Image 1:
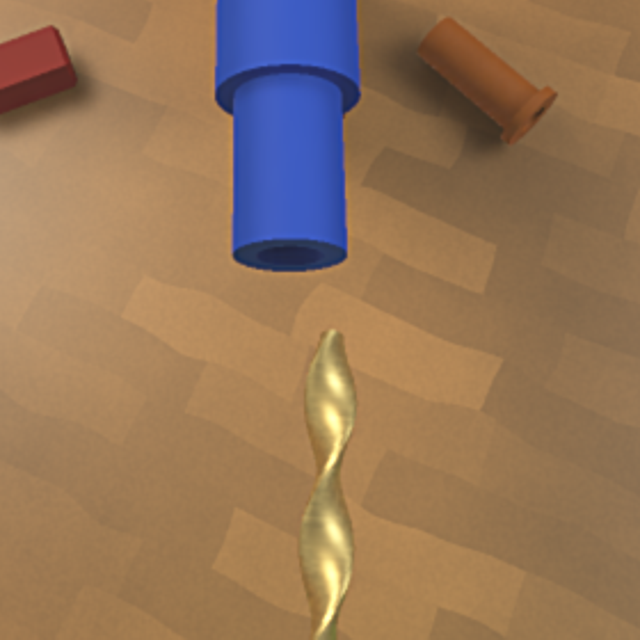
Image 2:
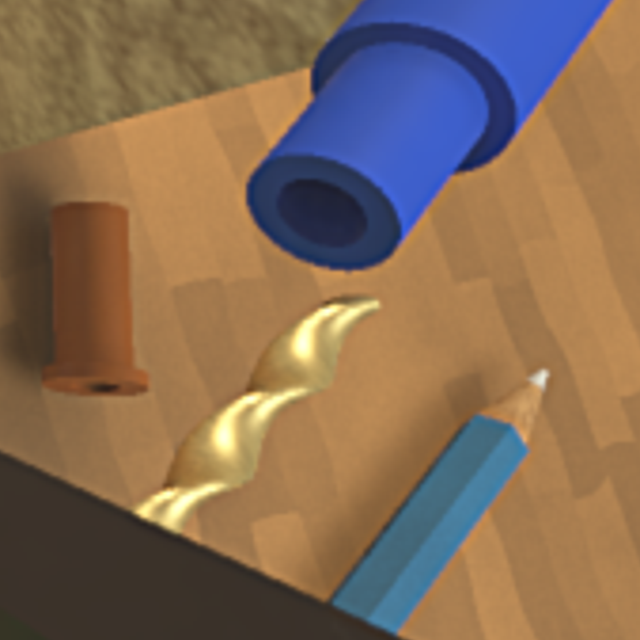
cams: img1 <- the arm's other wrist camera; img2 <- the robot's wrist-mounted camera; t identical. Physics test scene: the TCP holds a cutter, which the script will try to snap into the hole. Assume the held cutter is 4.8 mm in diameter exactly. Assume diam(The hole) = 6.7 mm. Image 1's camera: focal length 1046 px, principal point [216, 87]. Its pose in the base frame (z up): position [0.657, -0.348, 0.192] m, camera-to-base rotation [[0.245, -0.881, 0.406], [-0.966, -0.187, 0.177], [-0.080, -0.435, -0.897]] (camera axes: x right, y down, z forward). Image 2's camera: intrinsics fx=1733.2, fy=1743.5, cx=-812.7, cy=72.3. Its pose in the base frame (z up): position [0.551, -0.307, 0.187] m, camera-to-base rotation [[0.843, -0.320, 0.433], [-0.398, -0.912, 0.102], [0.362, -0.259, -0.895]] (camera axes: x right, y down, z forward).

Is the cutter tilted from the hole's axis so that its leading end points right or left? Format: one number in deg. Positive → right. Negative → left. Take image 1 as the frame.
3.4
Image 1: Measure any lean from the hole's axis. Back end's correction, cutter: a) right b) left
a
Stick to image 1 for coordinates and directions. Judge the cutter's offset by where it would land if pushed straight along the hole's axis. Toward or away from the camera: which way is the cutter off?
Toward the camera
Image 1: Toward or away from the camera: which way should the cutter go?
Away from the camera
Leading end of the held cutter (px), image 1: [332, 336]
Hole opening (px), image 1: [289, 256]
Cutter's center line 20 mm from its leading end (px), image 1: [325, 577]
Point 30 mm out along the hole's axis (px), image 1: [294, 594]
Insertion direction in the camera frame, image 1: [0.02, -0.90, 0.44]
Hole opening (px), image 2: [321, 213]
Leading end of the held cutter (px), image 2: [349, 307]
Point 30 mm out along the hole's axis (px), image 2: [142, 441]
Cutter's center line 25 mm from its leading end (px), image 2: [184, 497]
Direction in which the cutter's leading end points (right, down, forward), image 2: [0.76, -0.47, 0.44]
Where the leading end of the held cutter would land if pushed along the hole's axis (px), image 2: [397, 242]
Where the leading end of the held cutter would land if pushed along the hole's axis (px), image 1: [329, 243]
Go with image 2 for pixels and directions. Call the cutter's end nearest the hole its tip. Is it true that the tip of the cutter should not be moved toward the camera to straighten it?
No
